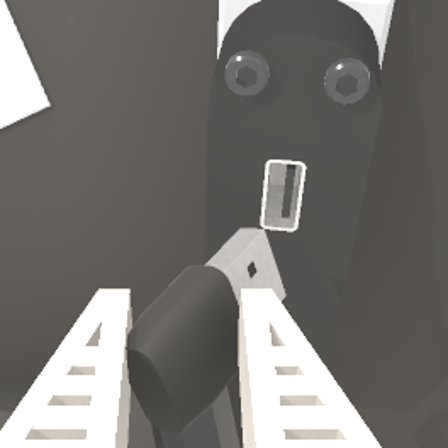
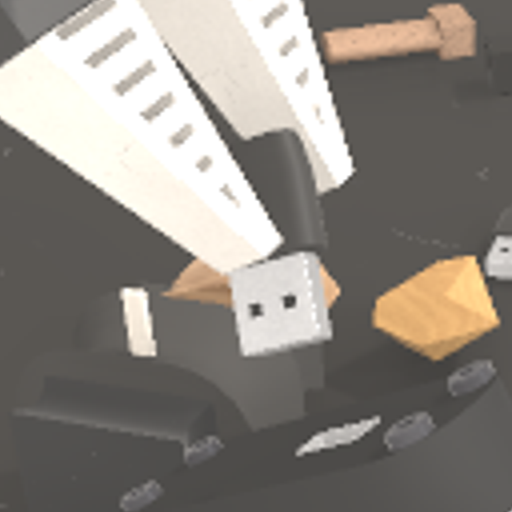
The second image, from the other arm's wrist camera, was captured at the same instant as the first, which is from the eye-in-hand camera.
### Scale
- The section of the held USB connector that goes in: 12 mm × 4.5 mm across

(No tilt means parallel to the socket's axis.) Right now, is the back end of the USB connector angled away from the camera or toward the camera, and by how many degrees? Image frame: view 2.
Away from the camera, 17 degrees

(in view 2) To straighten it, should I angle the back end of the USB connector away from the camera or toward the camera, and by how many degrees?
Toward the camera, 17 degrees

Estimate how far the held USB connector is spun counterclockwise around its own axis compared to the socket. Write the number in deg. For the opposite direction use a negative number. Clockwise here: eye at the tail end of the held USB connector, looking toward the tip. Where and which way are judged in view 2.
24

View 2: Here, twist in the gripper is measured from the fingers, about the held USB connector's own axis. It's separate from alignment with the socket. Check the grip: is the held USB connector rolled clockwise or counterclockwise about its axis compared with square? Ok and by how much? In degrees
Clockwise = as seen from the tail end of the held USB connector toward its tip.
Counterclockwise, 24°

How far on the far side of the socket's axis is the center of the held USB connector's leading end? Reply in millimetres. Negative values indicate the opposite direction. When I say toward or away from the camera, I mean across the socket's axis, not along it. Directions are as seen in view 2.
2.8

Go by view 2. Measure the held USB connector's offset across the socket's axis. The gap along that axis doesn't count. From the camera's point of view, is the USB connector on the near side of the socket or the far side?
The far side.

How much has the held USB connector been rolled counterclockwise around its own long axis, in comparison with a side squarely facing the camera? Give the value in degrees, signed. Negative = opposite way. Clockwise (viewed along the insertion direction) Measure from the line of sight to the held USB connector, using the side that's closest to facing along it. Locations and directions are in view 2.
-27

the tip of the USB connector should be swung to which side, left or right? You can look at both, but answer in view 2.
right

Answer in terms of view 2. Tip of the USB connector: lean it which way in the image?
Right
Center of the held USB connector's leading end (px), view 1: [263, 262]
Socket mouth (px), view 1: [282, 196]
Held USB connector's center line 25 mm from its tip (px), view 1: [168, 370]
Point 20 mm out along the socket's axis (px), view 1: [272, 281]
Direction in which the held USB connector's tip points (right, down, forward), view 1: [0.55, -0.59, 0.58]
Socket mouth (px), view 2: [337, 436]
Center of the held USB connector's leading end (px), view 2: [287, 347]
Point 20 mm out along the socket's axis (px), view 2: [267, 308]
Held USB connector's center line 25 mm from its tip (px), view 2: [256, 172]
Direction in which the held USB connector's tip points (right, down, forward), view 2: [0.18, 0.96, -0.20]
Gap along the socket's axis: 13.6 mm
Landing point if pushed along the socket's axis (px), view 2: [334, 433]
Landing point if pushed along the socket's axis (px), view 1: [270, 206]

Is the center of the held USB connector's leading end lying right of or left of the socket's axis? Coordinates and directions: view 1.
Left

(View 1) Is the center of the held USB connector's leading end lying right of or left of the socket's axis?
Left
